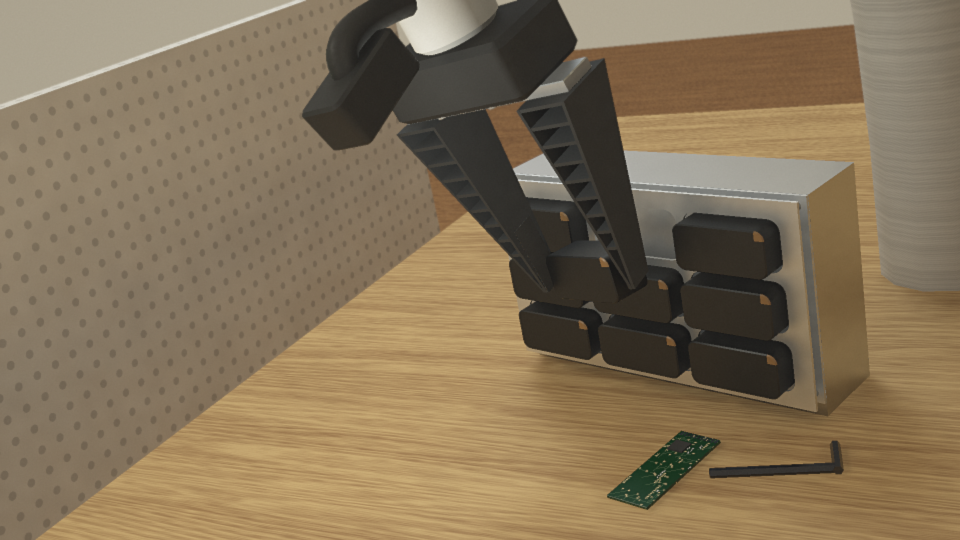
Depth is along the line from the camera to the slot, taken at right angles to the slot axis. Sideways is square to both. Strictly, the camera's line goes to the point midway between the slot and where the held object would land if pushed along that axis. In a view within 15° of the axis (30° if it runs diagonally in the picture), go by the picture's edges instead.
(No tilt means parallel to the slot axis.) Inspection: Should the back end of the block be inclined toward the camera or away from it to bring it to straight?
The back end should be inclined 10.2° toward the camera.
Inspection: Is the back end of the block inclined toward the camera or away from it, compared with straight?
The back end is inclined 10.2° away from the camera.
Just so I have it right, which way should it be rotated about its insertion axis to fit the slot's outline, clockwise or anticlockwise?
Clockwise
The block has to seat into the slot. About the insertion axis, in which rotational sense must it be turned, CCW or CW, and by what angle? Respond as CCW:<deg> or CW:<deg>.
CW:9.2
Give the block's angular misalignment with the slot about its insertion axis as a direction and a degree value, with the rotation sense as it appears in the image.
anticlockwise 9.2 deg
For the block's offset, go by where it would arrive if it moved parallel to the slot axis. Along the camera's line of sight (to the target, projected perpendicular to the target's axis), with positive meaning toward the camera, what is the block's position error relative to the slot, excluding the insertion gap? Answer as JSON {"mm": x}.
{"mm": -8}
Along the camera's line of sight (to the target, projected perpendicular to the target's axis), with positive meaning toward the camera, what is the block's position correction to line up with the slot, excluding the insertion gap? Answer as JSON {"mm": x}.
{"mm": 8}
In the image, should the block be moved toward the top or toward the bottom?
Top
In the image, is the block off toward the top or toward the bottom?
Bottom
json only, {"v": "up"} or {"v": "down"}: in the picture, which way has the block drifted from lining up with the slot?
{"v": "down"}
